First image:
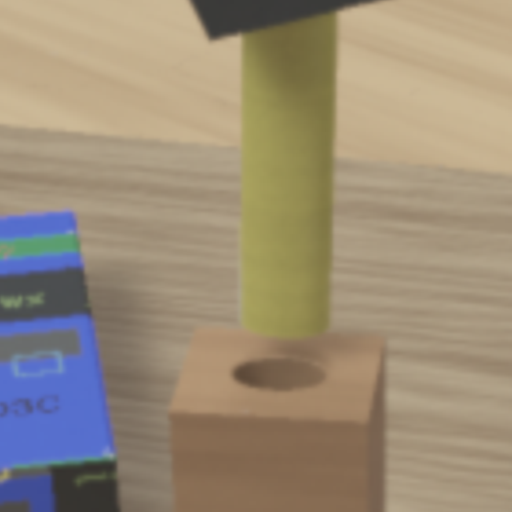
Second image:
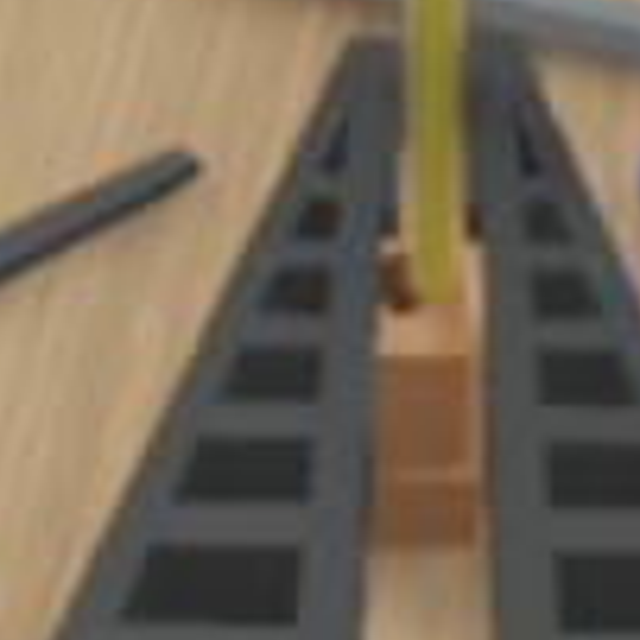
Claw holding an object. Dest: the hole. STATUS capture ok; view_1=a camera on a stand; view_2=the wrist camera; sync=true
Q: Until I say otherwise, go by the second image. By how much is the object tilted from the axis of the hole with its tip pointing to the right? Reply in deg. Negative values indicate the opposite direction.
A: 0
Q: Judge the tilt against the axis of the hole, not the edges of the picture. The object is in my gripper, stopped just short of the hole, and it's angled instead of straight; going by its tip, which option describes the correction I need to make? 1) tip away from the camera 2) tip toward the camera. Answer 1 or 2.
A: 2
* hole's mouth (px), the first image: (279, 372)
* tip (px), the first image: (285, 322)
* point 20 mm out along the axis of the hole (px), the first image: (273, 169)
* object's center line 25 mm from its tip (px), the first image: (289, 62)
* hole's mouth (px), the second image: (403, 282)
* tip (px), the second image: (430, 268)
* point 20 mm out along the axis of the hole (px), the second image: (401, 184)
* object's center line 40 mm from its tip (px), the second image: (432, 62)
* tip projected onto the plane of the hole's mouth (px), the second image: (430, 284)
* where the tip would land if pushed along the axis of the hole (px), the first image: (285, 355)
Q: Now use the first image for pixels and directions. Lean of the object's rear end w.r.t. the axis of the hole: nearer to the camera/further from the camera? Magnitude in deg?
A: 0 degrees
